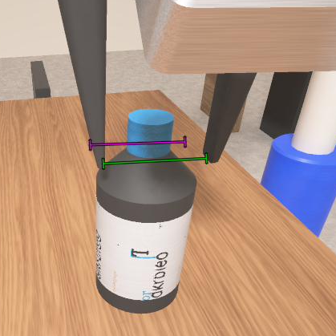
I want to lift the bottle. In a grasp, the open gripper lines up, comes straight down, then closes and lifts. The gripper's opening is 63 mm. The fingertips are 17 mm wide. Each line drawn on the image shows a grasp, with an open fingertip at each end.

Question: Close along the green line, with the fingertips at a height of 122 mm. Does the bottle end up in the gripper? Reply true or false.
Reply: false
